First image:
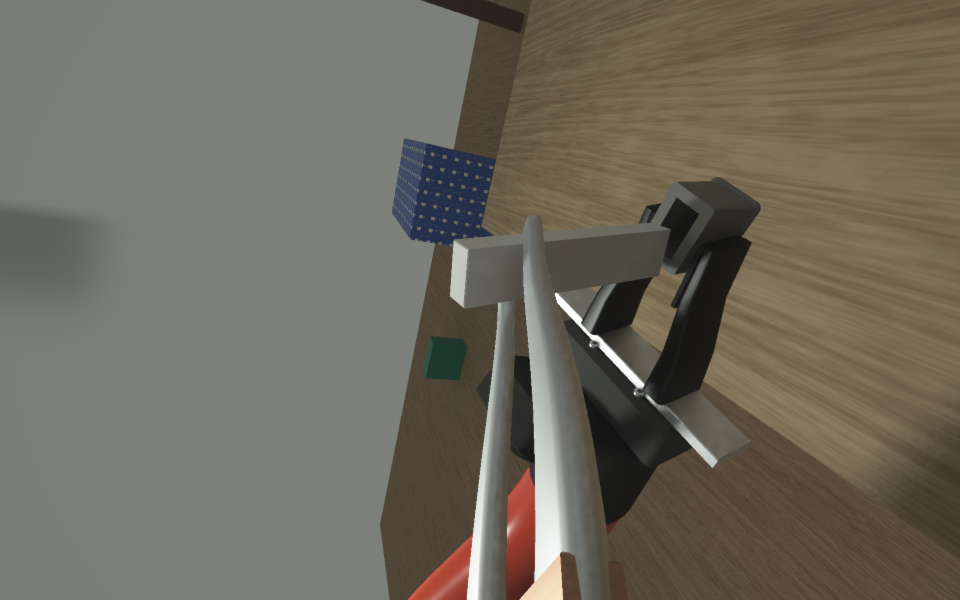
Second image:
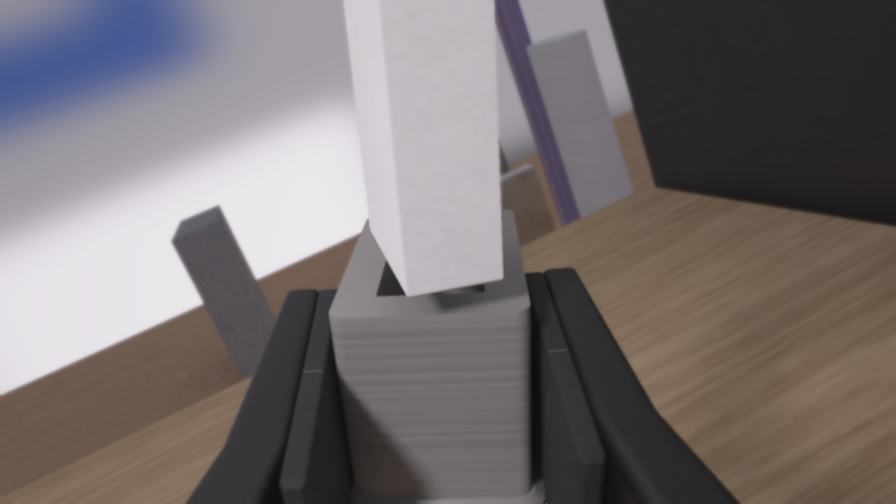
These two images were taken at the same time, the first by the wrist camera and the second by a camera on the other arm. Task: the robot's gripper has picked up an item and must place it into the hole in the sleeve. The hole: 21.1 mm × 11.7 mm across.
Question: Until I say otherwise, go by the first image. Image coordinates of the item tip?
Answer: (655, 249)
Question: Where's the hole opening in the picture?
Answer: (673, 229)
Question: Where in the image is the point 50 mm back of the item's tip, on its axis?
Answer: (555, 261)
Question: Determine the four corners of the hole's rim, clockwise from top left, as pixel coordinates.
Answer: (676, 197), (699, 214), (670, 260), (650, 242)
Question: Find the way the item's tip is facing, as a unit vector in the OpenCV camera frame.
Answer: [0.86, -0.14, 0.49]
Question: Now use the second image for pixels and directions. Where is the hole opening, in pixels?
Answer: (434, 254)
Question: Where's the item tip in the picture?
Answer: (429, 254)
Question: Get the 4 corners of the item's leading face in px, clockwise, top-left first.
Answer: (370, 232), (446, 219), (503, 281), (407, 300)
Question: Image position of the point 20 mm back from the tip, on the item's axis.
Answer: (414, 61)
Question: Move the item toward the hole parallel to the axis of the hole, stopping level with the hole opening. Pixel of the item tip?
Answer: (432, 287)
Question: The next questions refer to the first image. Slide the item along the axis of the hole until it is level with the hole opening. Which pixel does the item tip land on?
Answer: (662, 248)
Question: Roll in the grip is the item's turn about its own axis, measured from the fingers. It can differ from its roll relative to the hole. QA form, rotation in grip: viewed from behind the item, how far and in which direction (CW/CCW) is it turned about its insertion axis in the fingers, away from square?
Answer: 18.5° CCW
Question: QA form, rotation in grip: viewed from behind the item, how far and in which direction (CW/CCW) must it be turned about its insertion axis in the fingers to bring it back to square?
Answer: 18.5° CW
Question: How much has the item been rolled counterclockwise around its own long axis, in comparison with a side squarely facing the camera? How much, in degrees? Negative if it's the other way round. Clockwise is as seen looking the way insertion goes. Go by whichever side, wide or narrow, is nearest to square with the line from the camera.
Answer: -23.8
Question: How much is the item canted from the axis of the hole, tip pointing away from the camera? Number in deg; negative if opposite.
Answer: 0.0
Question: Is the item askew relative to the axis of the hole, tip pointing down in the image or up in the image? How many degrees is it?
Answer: 0.0°
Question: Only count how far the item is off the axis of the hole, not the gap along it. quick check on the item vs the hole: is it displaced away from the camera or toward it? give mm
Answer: away from the camera, 6 mm
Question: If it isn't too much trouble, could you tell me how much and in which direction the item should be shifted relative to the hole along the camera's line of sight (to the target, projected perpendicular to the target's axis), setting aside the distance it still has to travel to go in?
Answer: 6 mm toward the camera
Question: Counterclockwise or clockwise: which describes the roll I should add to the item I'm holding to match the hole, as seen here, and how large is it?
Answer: Clockwise, 18.5°.
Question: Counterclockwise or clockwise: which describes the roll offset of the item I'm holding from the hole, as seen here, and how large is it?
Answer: Counterclockwise, 18.5°.
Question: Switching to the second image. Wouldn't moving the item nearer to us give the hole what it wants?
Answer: No
